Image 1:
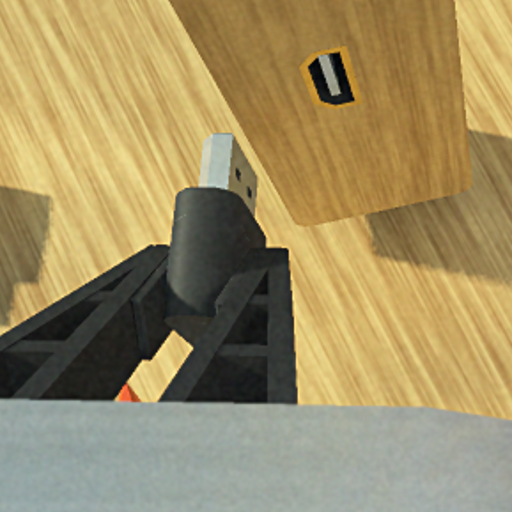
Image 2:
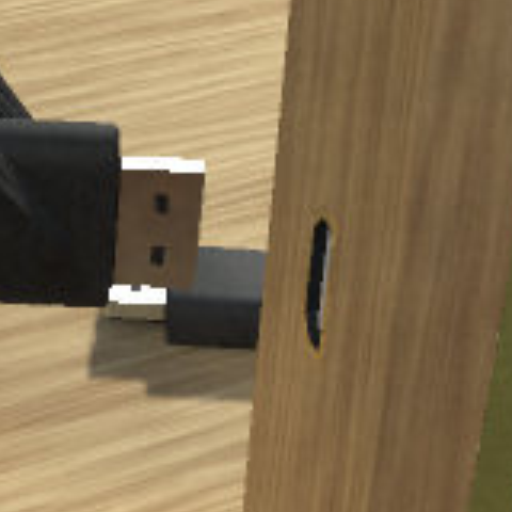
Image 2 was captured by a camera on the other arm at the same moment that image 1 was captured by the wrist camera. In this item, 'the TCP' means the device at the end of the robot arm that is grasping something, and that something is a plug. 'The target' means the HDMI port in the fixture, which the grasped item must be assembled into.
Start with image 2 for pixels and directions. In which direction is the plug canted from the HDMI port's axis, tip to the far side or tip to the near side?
near side
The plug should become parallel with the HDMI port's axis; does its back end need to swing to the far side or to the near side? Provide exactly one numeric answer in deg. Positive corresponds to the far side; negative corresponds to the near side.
-12.3
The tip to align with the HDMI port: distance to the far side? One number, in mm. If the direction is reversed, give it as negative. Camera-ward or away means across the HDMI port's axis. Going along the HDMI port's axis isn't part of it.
-14.1
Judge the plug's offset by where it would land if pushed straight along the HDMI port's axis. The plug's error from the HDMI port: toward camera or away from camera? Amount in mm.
Away from camera, 14.1 mm.
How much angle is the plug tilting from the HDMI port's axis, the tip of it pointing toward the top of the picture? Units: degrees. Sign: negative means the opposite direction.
-8.5
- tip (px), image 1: (230, 155)
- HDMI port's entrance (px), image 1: (330, 80)
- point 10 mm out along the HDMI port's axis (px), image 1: (345, 144)
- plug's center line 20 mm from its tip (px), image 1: (216, 291)
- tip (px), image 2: (199, 221)
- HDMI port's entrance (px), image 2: (317, 281)
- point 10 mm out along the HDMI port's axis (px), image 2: (222, 291)
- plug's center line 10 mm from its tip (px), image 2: (105, 217)
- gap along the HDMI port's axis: 7.5 mm
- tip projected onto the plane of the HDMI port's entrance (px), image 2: (266, 214)
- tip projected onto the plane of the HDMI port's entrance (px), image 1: (220, 107)
